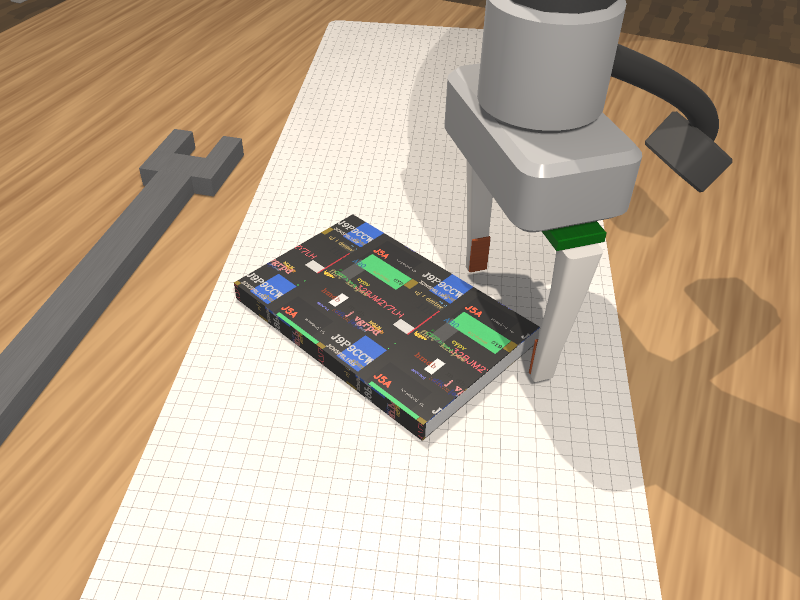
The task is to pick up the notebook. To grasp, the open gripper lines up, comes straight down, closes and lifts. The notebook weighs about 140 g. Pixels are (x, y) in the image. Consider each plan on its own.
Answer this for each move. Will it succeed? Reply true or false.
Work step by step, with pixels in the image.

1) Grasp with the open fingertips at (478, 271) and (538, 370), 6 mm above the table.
Way in: clear.
The fingers overlap it by 7 mm from their tips.
They meet a corner or a slope.
That's too steep for friction to hold.
Answer: false

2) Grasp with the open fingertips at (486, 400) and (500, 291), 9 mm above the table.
Way in: clear.
The fingers overlap it by 4 mm from their tips.
They meet a corner or a slope.
That's too steep for friction to hold.
Answer: false
